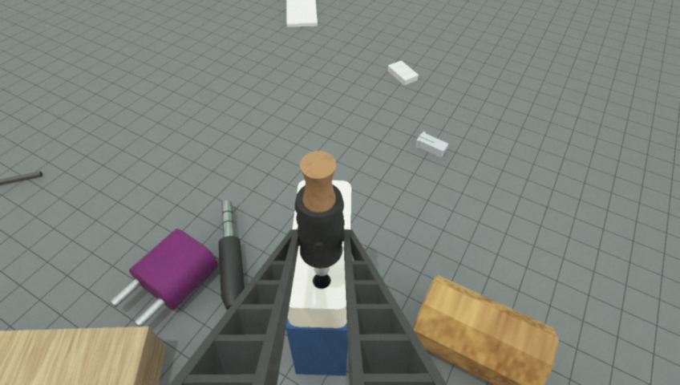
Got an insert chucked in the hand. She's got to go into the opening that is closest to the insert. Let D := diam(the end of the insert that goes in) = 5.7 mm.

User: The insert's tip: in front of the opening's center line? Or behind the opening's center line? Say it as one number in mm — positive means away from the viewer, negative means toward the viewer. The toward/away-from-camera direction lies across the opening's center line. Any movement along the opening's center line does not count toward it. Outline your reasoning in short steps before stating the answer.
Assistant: Bottom at [321, 269], opening at [321, 280]
Gap along the axis ≈ 5.0 mm
Pushed straight in, it lands at [322, 275]
Its miss has a component of 4.6 px away from the viewer
Scale that way ≈ 2.43 px/mm
Offset = 4.6 / 2.43 = 1.9 mm
So: +1.9

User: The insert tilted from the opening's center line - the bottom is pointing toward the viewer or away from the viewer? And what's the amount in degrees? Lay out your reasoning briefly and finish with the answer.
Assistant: If it were straight, the insert would be seen about 30° from end-on
It's seen about 30° from end-on
Its top leans 30 - 30 = 0°
So: 0°

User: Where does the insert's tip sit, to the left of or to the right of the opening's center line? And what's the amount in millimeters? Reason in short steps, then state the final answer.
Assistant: Bottom at [321, 269], opening at [321, 280]
Gap along the axis ≈ 5.0 mm
Pushed straight in, it lands at [322, 275]
Its miss has a component of 0.6 px to the right
Scale that way ≈ 2.71 px/mm
Offset = 0.6 / 2.71 = 0.2 mm
So: Right, 0.2 mm
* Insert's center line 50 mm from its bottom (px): [318, 176]
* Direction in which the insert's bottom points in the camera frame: [-0.01, 0.64, 0.77]
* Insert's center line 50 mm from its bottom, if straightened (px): [317, 176]
